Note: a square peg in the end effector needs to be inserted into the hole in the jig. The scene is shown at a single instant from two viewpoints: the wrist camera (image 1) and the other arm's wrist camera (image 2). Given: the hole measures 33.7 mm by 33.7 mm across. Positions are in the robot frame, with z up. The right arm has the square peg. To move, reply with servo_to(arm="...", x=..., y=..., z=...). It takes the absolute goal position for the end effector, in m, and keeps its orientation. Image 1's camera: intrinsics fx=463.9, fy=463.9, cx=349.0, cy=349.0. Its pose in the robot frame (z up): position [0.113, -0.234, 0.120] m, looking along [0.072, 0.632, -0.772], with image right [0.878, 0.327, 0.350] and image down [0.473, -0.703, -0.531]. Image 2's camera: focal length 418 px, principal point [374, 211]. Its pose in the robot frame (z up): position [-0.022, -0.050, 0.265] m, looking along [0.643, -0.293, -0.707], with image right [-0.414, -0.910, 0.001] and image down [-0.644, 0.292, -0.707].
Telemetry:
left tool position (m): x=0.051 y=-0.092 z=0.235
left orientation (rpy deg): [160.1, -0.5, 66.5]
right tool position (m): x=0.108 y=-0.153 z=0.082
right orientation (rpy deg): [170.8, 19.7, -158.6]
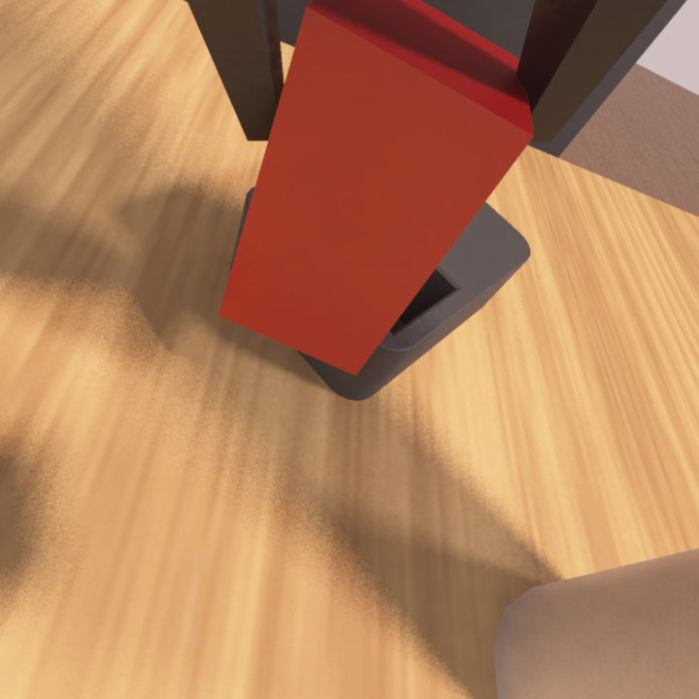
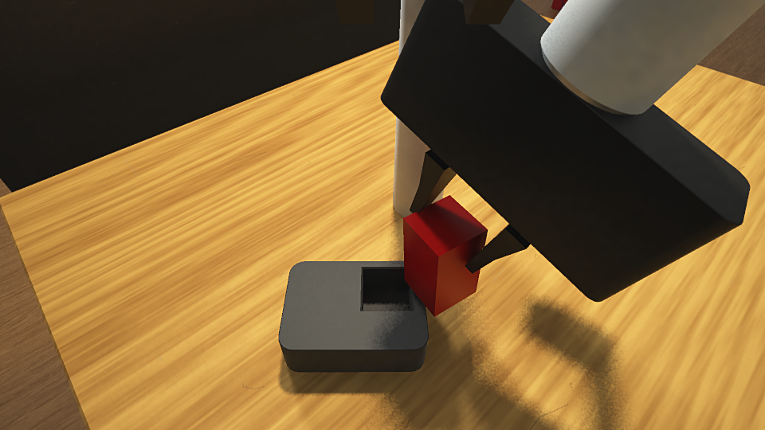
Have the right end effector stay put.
servo_to(arm="right", x=0.108, y=-0.153, z=0.082)
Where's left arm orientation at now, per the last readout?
[160.1, -0.5, 66.5]
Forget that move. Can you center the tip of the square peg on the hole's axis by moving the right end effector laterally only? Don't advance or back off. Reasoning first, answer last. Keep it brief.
Now at x=0.108 y=-0.153 z=0.082
Move by x=0.016 y=0.031 z=0.000
x: 0.108 + 0.016 = 0.124
y: -0.153 + 0.031 = -0.122
z: 0.082 + 0.000 = 0.082
Answer: servo_to(arm="right", x=0.124, y=-0.122, z=0.082)
